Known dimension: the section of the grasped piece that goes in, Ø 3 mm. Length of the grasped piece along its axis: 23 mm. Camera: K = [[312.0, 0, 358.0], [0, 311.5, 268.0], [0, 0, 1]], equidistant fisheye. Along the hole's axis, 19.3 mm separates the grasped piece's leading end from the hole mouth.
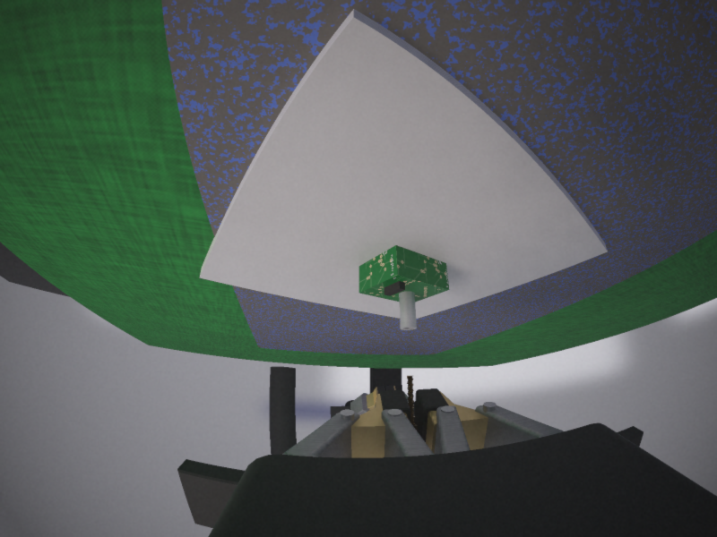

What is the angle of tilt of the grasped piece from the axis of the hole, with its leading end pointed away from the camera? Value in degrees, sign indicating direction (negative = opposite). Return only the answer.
0
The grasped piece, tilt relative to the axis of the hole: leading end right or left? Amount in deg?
0°
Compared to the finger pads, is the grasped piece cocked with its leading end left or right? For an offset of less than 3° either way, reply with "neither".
neither
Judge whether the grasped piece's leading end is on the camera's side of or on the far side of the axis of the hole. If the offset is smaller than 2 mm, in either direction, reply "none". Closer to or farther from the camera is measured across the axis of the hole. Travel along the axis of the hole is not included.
none
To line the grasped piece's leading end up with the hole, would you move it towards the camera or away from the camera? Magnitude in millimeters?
away, 1 mm
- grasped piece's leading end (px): [410, 375]
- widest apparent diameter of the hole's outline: 10 px
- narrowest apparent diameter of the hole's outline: 2 px
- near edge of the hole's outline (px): [408, 327]
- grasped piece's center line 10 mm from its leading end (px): [410, 400]
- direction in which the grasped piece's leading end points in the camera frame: [0.00, -0.92, 0.39]
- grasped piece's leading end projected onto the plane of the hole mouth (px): [408, 328]
